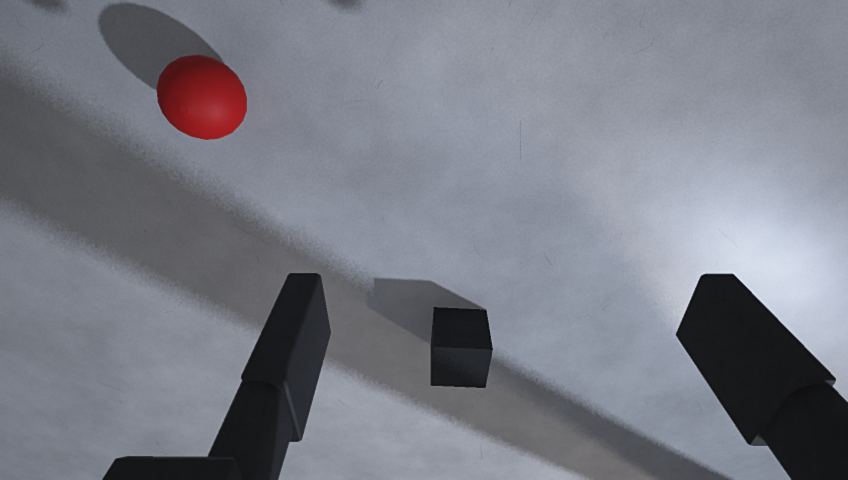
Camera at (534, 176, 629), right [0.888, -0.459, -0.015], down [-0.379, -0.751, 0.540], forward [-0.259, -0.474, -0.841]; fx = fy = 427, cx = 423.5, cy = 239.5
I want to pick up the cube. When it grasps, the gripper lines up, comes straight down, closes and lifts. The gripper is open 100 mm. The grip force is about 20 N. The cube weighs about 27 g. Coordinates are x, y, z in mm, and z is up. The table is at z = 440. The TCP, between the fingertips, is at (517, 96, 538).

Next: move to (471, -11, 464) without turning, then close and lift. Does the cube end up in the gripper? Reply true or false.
true

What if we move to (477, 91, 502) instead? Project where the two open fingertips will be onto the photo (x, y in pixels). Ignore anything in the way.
(265, 285) and (528, 285)

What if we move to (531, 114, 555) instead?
(317, 277) and (780, 278)

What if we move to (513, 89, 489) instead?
(354, 234) and (614, 234)

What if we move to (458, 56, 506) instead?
(281, 363) and (517, 364)

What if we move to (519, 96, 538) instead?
(332, 302) and (693, 303)

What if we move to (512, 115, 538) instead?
(270, 260) and (655, 260)

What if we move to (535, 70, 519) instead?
(427, 299) and (727, 299)
